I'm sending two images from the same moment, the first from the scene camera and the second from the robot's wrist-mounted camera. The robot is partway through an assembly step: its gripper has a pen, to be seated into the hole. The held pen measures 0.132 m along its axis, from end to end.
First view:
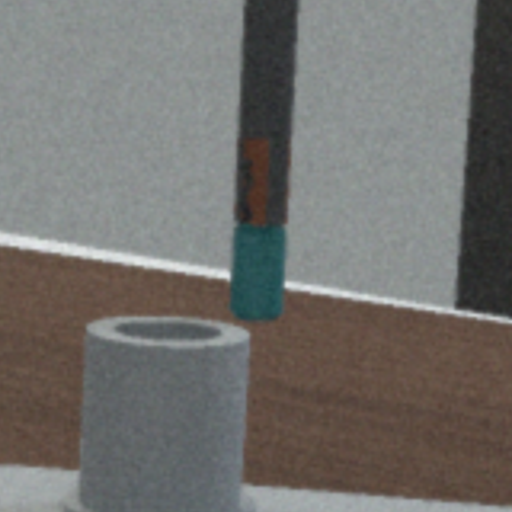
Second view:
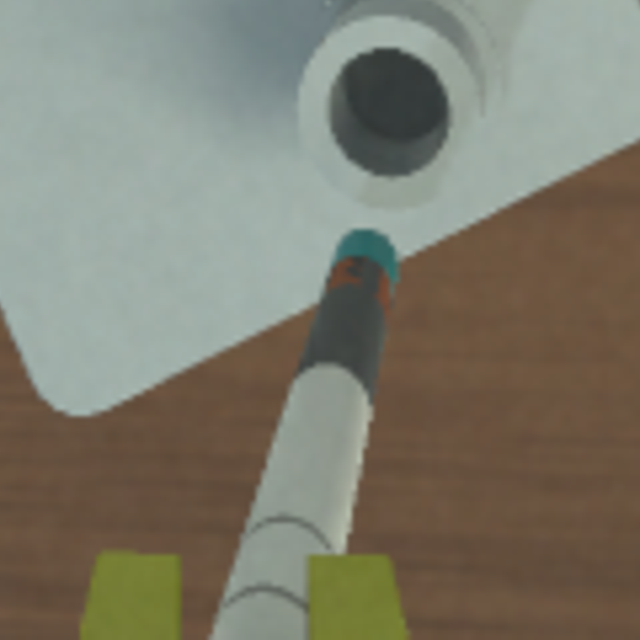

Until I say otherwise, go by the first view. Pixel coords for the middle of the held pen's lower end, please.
x=255, y=318
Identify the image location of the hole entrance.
x=168, y=330
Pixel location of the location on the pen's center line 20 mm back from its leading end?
x=263, y=172
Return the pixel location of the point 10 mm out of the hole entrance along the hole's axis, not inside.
x=172, y=254
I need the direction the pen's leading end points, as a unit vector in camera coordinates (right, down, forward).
[-0.05, 0.99, 0.11]
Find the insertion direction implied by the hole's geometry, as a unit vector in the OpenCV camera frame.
[-0.06, 0.99, 0.12]
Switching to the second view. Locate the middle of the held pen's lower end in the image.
x=366, y=260
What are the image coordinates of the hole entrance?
x=388, y=112
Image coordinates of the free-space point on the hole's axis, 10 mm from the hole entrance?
x=382, y=128
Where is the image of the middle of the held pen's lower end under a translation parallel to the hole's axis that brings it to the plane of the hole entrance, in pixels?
x=367, y=259
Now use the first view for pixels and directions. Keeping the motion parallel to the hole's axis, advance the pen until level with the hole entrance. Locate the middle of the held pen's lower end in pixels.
x=255, y=319
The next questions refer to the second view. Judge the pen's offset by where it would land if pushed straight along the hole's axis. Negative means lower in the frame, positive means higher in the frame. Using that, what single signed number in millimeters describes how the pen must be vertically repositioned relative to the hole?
+16 mm
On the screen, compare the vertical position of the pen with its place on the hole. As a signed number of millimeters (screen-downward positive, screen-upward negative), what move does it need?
-16 mm
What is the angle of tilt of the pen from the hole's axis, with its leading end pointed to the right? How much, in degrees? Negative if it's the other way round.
-0.6
